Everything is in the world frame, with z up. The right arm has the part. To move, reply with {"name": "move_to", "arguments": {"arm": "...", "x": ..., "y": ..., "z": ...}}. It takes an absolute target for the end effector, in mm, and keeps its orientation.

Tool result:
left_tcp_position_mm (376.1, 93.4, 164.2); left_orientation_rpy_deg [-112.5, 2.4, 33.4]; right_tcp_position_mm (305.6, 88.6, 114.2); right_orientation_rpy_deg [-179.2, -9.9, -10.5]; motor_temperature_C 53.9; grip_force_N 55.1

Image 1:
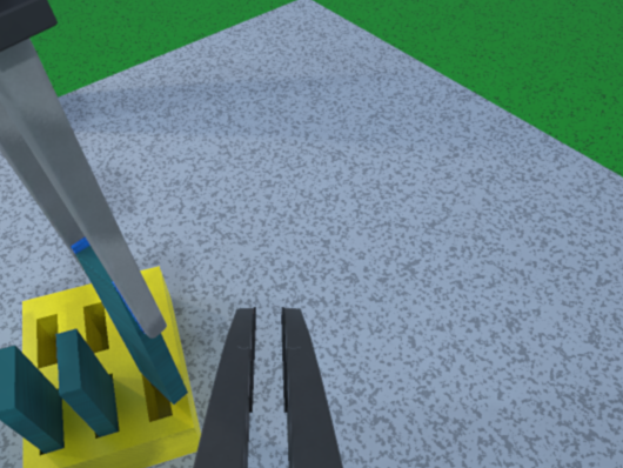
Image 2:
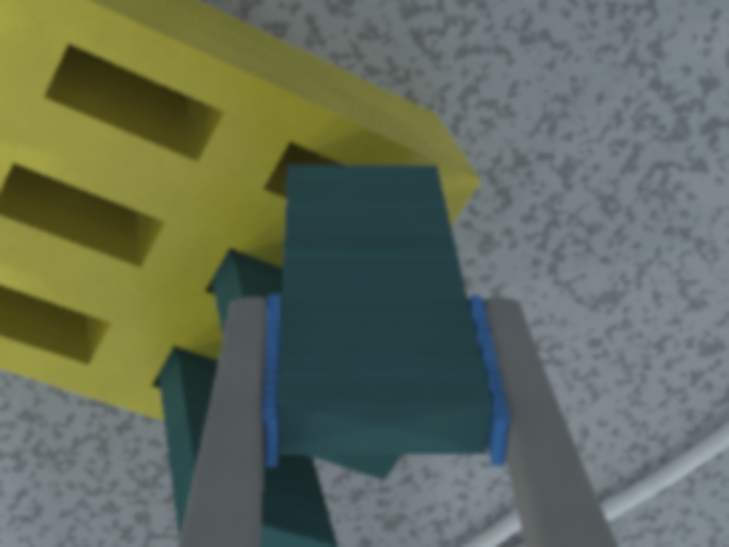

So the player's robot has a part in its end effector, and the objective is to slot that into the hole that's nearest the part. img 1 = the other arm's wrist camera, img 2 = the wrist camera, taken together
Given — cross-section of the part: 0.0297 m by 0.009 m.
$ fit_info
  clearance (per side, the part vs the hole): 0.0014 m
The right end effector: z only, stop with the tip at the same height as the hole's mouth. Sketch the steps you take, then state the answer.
Now at (305.6, 88.6, 114.2)
Move by (0.0, 0.0, -5.0)
x: 305.6 + 0.0 = 305.6
y: 88.6 + 0.0 = 88.6
z: 114.2 - 5.0 = 109.2
Final answer: {"name": "move_to", "arguments": {"arm": "right", "x": 305.6, "y": 88.6, "z": 109.2}}
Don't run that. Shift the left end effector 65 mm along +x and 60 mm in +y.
{"name": "move_to", "arguments": {"arm": "left", "x": 441.1, "y": 153.4, "z": 164.2}}
